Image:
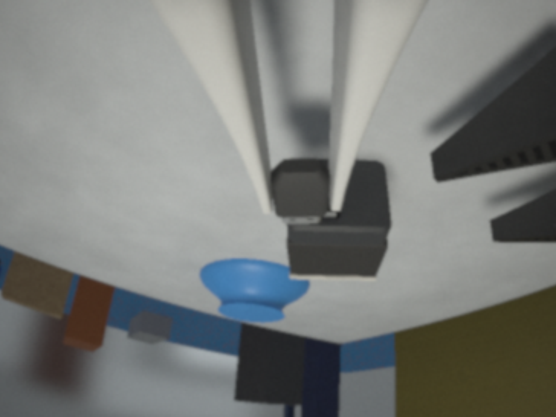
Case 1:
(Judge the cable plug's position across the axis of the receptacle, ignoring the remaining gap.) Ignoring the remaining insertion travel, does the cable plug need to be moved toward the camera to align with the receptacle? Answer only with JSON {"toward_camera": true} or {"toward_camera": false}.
{"toward_camera": false}

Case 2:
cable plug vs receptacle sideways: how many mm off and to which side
9.4 mm, left
